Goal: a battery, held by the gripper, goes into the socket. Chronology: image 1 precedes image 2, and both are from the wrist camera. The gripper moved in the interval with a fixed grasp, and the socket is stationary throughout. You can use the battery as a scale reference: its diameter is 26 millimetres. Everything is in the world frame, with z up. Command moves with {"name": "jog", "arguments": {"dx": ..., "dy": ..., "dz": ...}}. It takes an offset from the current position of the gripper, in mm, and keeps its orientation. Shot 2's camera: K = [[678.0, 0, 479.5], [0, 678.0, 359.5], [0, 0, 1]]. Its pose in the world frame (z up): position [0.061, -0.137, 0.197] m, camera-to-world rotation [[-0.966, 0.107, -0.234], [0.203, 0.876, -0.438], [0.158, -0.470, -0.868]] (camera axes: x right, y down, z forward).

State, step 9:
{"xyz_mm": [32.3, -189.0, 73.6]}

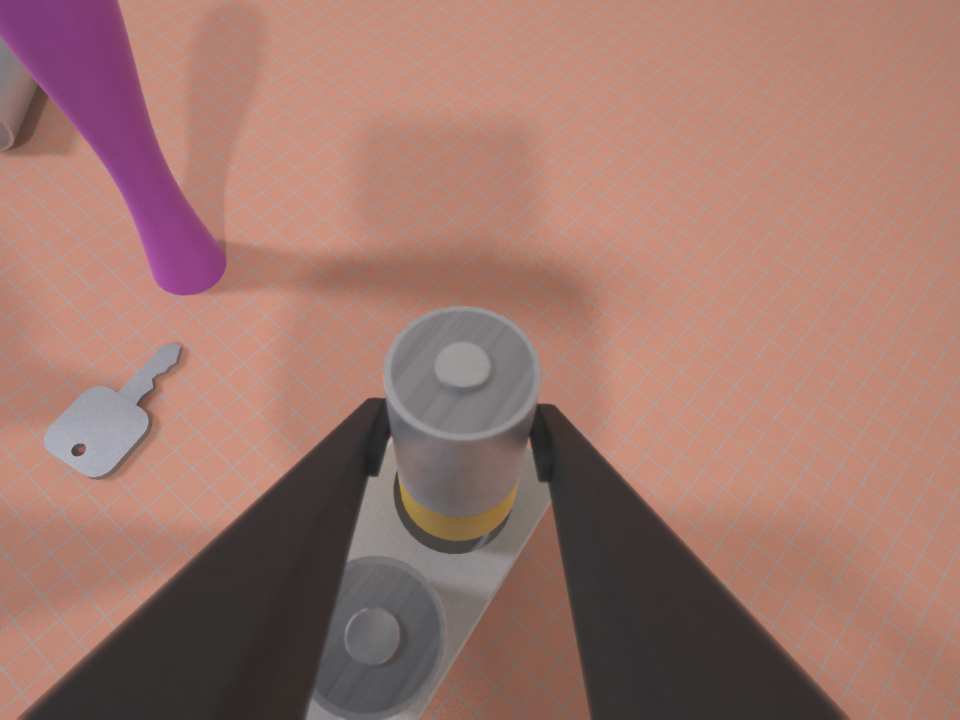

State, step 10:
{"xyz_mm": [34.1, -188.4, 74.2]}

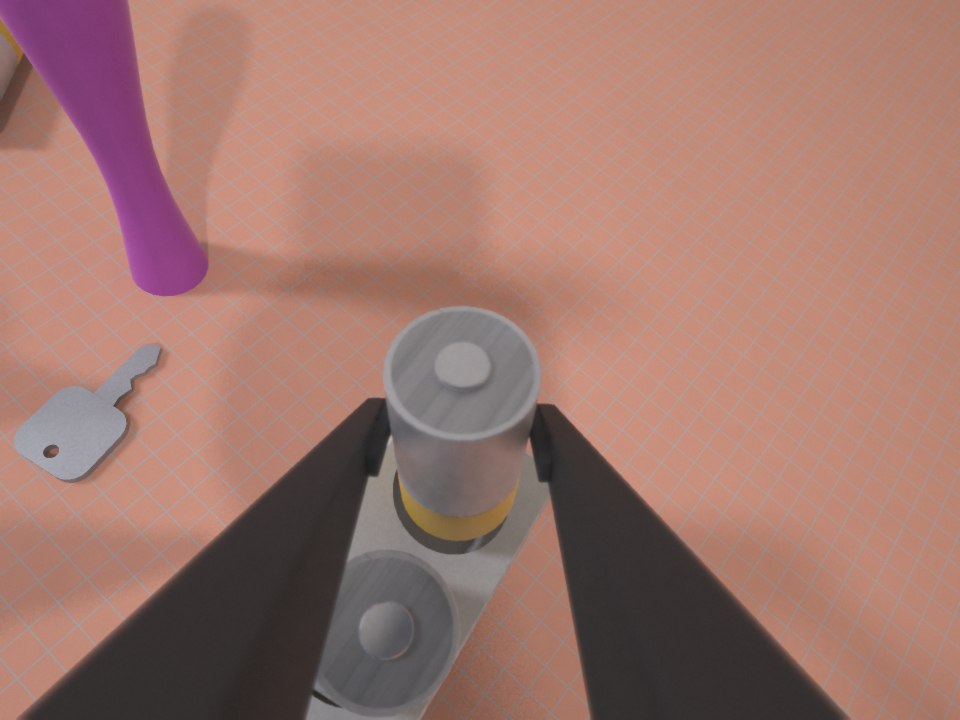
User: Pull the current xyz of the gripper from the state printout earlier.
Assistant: [34.1, -188.4, 74.2]
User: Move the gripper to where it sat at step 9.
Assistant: {"name": "jog", "arguments": {"dx": -1.8, "dy": -0.6, "dz": -0.6}}
